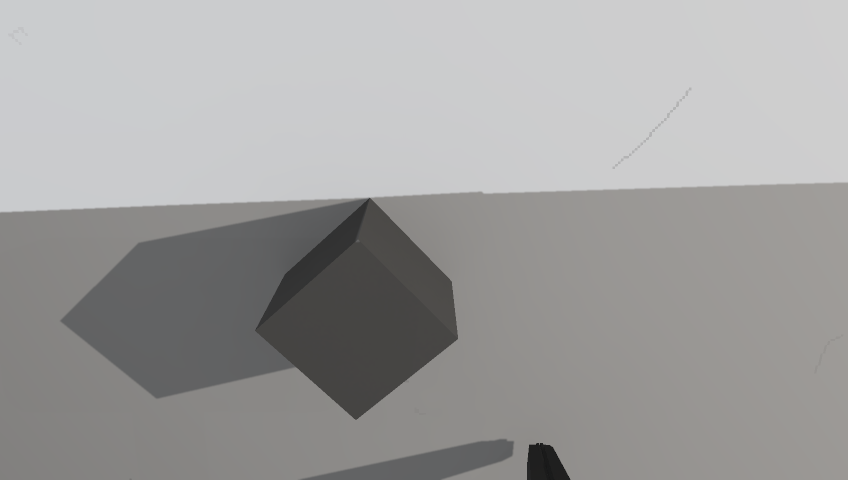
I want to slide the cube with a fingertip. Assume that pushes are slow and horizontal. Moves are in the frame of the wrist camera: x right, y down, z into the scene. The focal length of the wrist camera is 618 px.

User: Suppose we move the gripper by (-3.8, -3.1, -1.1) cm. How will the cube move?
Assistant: It slides, and turns clockwise by about 20° (seen from above).

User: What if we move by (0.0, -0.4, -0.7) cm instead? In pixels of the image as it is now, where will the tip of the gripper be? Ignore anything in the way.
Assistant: (543, 444)
